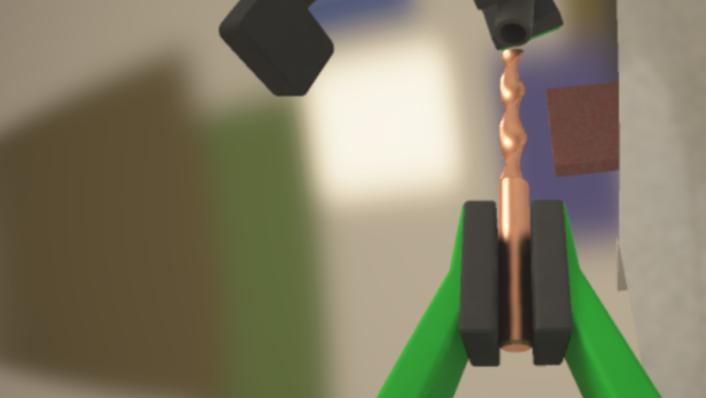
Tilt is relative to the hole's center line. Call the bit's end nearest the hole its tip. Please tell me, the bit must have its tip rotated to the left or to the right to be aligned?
To the right.
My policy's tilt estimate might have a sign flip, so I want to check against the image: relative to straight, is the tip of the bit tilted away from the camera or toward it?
The tip is tilted away from the camera.
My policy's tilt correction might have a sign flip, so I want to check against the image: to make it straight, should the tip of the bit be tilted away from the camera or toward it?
The tip should be tilted toward the camera.
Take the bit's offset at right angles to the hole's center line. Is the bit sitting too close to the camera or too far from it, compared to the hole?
Too far
